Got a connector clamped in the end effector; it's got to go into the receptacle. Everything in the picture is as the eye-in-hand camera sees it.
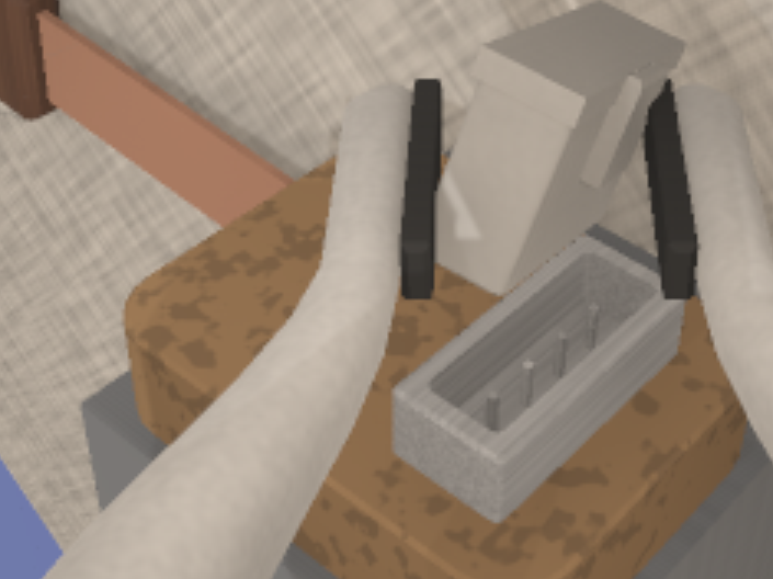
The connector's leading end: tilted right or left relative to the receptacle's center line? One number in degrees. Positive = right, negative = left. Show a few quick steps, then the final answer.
Leading end at [514, 233]
10 mm back along its center line: [567, 106]
If it were straight, that would be at [522, 117]
The difference has a component of 44.3 px right
At about 15.22 px/mm, that's 44.3 / 15.22 = 2.9 mm
Its back end leans asin(2.9 / 10) = 17° that way, so its leading end points left
Final answer: -17

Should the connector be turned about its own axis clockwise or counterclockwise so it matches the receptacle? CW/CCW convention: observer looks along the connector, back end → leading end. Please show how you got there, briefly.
Across its leading end, its midline runs from [473, 210] to [556, 256]
Matched to the receptacle, that would run from [478, 208] to [552, 258]
So it's rolled about 12° counterclockwise
Final answer: clockwise

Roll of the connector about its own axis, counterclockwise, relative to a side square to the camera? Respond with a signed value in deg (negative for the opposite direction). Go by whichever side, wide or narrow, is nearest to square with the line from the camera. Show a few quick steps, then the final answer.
Across its leading end, its midline runs from [473, 210] to [556, 256]
Square to the camera, that would run from [469, 214] to [559, 252]
So it's rolled about 14° clockwise
Final answer: -14

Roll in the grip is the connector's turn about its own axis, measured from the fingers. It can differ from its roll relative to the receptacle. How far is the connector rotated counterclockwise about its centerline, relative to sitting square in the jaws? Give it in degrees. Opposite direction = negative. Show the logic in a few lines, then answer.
Across its leading end, its midline runs from [473, 210] to [556, 256]
Square in the fingers, that would run from [468, 218] to [559, 248]
So it's rolled about 24° clockwise
Final answer: -24

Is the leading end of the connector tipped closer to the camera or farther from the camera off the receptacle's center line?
closer

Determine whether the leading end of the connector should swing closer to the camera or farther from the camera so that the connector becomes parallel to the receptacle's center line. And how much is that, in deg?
farther, 16 degrees

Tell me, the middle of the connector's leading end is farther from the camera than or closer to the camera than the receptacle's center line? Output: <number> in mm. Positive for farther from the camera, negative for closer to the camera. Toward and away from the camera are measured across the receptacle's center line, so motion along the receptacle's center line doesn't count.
-4.0
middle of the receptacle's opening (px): [546, 336]
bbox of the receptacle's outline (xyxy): [423, 249, 660, 436]
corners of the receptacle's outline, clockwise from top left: [423, 386], [588, 249], [660, 289], [498, 436]
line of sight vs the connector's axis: 66 degrees
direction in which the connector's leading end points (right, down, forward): [-0.35, 0.87, 0.35]
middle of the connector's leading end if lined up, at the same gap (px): [558, 199]
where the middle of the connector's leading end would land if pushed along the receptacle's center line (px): [505, 371]
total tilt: 23 degrees
